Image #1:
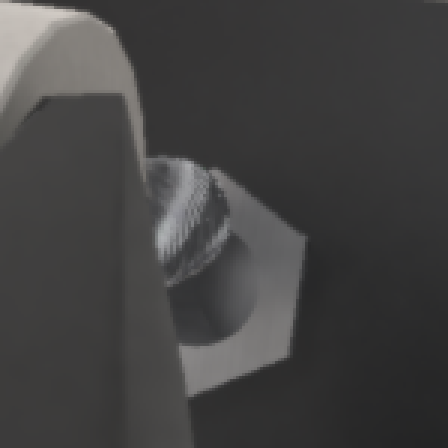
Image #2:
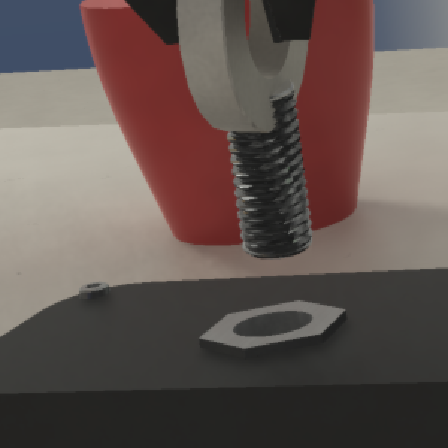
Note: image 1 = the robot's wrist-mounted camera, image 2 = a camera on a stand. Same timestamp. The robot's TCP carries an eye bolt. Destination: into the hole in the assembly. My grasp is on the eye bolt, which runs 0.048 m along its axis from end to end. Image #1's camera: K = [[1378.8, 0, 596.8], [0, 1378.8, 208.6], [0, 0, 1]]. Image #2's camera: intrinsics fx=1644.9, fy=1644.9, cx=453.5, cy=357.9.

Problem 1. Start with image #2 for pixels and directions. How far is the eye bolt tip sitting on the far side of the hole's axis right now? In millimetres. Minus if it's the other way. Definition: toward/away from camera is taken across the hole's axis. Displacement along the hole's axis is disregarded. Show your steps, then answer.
Image #2: tip at [278, 245], hole at [272, 323]
Image #1: tip at [171, 216], hole at [197, 284]
Let g be the gap along the axis, d the offset away from image #2's camera, and s the offset to the right in image #2
s ≈ 2.5 mm
In image #2 it looks 10.6 mm out along the axis: 0.96 g + 0.28 d = 10.6
In image #1 it looks -5.3 mm across the axis (down is positive): -0.94 d - 0.33 s = -5.3
Solving: g = 9.7 mm, d = 4.8 mm
Final answer: +4.8
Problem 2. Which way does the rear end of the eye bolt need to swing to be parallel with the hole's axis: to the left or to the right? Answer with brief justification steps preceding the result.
Tip at [278, 245]
30 mm back along its center line: [250, 36]
If it were straight, that would be at [242, 28]
The difference has a component of 7.0 px to the right
At about 7.64 px/mm, that's 7.0 / 7.64 = 0.9 mm
Its rear end leans asin(0.9 / 30) = 2° that way, so its tip points to the left
Final answer: Left
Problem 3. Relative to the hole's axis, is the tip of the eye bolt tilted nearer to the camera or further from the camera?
Further
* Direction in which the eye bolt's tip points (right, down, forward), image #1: [-0.03, -0.09, 1.00]
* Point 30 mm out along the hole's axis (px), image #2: [236, 108]
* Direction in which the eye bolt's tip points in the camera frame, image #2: [0.07, 0.87, 0.48]
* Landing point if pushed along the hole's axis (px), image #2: [289, 311]
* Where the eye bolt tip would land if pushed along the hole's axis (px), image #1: [210, 224]
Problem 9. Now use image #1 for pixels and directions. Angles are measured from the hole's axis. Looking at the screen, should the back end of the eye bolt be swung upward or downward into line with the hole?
upward
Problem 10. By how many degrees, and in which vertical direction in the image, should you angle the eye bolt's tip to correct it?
9° down
